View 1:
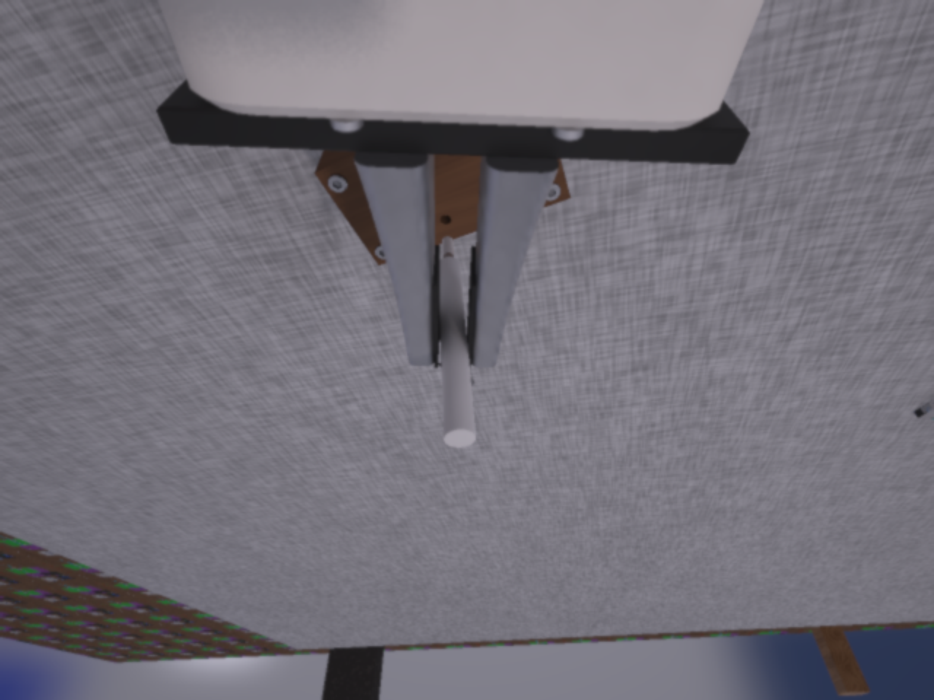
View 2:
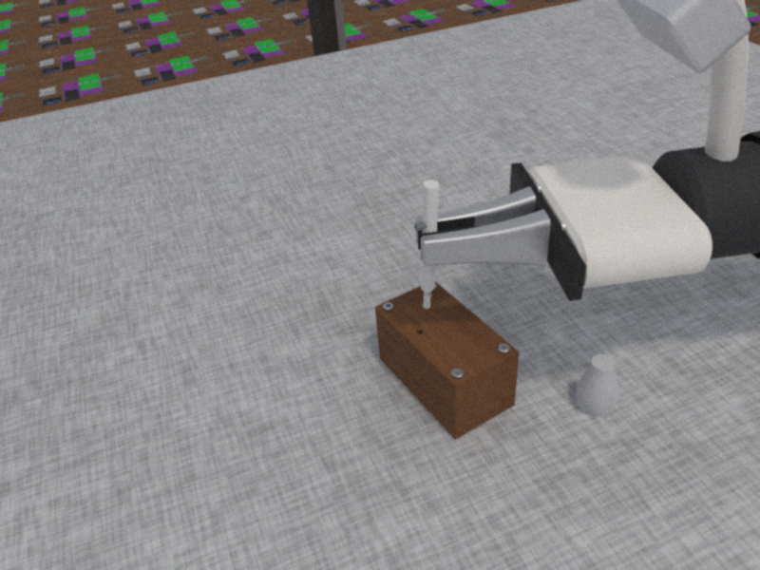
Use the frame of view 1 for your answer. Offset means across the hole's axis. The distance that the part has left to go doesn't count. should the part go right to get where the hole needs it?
no
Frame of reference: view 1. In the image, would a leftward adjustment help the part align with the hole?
Yes
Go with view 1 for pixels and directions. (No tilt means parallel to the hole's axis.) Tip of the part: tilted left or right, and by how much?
Left by 4°
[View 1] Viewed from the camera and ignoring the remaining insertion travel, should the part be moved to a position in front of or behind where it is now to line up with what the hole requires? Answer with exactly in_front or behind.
behind
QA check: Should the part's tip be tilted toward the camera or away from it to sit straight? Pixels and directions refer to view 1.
The tip should be tilted 2° toward the camera.
